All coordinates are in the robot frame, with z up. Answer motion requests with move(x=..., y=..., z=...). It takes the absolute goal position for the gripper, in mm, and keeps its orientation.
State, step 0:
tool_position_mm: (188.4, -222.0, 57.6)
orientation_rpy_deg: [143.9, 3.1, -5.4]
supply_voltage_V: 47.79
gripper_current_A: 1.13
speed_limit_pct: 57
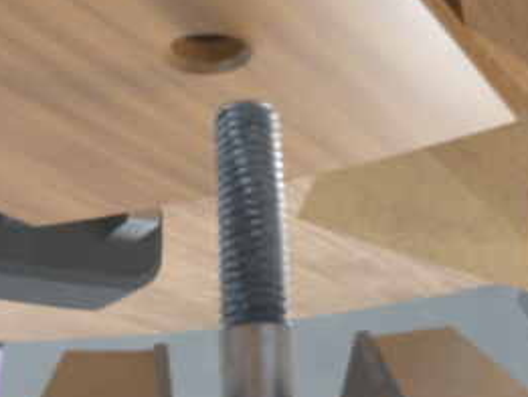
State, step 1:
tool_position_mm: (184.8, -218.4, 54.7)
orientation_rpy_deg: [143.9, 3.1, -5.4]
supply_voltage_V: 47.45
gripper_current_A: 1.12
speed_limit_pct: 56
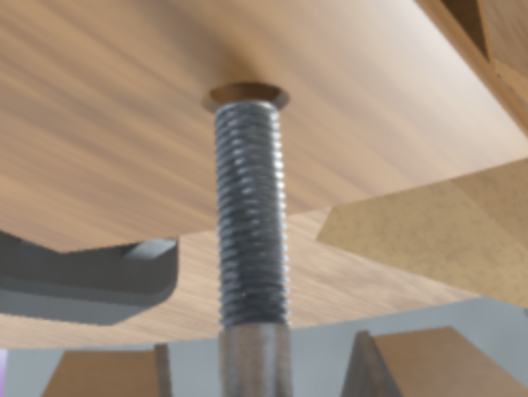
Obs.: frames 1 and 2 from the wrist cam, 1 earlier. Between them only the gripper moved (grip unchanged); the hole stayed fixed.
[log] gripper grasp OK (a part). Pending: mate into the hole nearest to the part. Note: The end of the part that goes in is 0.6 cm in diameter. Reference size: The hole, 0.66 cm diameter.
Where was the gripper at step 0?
(188.4, -222.0, 57.6)
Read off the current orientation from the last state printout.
[143.9, 3.1, -5.4]
